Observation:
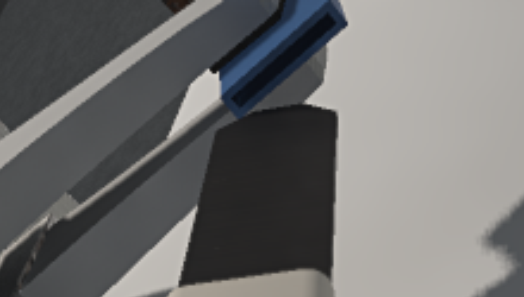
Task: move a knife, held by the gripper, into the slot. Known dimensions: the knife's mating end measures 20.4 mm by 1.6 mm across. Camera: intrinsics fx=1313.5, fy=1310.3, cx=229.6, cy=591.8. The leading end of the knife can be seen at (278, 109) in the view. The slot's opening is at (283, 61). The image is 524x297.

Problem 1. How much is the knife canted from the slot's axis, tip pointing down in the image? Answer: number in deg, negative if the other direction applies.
-3

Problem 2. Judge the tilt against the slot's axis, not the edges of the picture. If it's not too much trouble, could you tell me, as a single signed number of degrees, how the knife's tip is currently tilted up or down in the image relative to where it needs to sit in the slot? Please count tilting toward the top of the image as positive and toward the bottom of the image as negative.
+3°

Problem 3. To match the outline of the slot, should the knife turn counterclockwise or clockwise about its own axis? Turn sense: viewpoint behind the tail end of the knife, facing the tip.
counterclockwise

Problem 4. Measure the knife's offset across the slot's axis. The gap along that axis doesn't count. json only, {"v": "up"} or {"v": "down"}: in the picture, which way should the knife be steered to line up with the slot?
{"v": "up"}

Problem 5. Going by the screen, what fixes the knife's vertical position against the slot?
Bring it higher

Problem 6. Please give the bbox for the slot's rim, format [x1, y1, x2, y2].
[230, 11, 337, 108]

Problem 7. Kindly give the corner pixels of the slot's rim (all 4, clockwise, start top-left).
(230, 98), (328, 11), (337, 23), (239, 108)

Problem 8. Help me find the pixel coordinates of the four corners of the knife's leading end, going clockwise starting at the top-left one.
(254, 111), (303, 103), (304, 107), (254, 115)

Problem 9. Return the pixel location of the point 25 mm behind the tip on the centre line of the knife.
(271, 163)

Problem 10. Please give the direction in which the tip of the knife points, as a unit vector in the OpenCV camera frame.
[0.08, -0.62, 0.78]

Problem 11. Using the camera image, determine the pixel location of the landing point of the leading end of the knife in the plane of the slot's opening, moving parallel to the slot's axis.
(278, 106)

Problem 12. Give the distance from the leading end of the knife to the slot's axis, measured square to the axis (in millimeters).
7.5
